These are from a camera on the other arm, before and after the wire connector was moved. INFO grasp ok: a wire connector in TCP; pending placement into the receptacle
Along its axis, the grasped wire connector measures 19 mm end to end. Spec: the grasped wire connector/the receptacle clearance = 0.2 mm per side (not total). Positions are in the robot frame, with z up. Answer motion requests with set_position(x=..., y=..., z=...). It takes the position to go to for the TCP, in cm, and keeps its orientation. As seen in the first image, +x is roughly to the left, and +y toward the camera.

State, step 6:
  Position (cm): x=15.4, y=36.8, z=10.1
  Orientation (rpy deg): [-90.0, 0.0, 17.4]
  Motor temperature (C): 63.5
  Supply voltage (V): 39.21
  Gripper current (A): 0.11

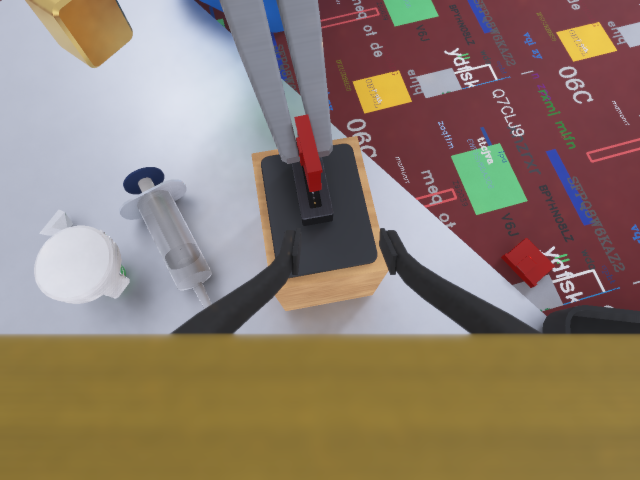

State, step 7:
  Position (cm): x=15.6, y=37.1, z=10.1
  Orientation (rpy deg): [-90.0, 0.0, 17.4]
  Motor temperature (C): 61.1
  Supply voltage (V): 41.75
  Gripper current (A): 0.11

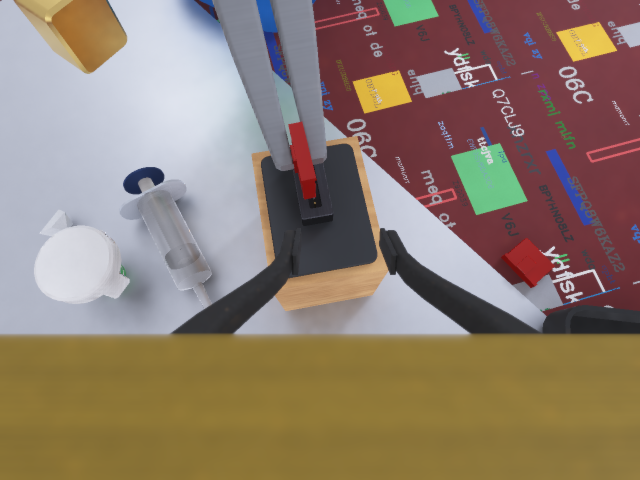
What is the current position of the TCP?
x=15.6, y=37.1, z=10.1
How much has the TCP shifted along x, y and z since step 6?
x=0.2, y=0.3, z=0.0
